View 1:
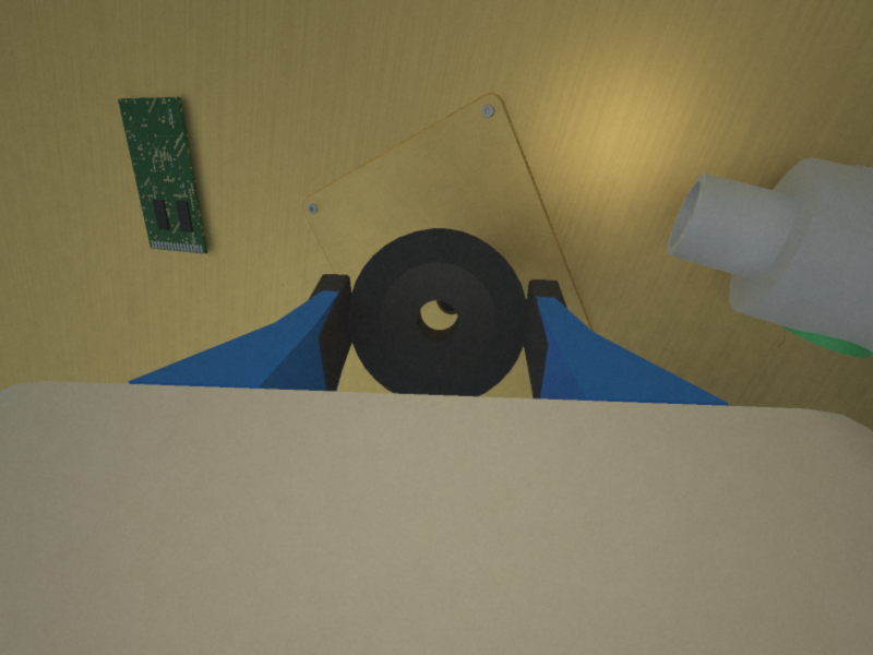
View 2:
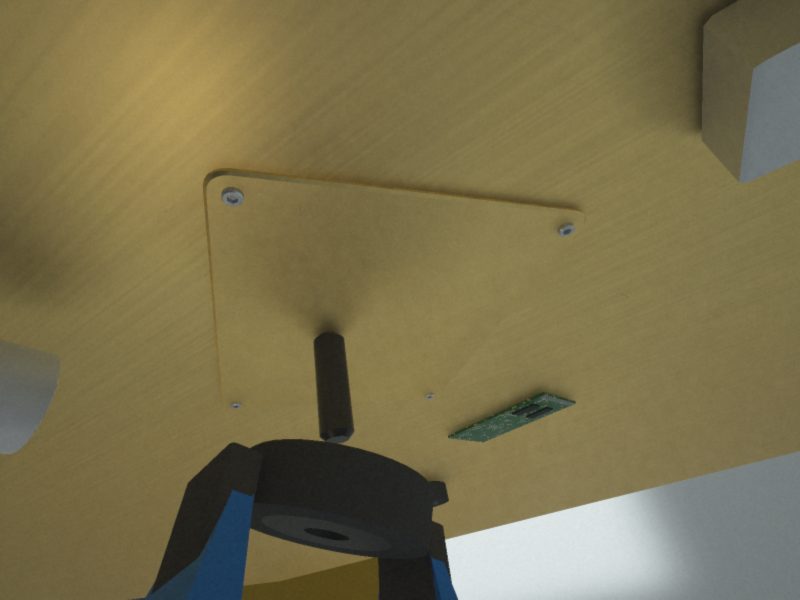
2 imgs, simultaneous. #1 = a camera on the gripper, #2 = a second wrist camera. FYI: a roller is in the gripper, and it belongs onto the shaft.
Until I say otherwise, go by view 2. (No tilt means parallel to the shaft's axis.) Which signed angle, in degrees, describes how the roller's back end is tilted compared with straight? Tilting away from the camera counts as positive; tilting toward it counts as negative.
-3°
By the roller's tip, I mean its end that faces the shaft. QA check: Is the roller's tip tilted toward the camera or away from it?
The tip is tilted 3° away from the camera.
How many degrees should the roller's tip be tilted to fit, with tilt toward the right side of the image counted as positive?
-19°
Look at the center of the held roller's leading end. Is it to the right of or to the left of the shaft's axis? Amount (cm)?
left, 0.01 cm
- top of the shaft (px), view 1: (448, 302)
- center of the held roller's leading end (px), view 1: (439, 311)
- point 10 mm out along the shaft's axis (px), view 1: (438, 311)
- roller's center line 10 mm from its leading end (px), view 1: (438, 318)
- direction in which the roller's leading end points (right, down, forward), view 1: [0.05, -0.22, 0.97]
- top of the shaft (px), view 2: (337, 440)
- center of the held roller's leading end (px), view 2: (340, 475)
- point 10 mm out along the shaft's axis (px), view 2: (341, 478)
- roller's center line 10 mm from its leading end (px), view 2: (330, 517)
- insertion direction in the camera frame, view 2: [-0.17, -0.82, 0.55]
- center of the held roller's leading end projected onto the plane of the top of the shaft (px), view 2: (337, 440)
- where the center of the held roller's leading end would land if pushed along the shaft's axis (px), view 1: (449, 302)
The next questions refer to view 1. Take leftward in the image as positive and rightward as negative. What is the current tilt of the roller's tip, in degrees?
17°
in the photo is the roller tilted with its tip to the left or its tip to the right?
left
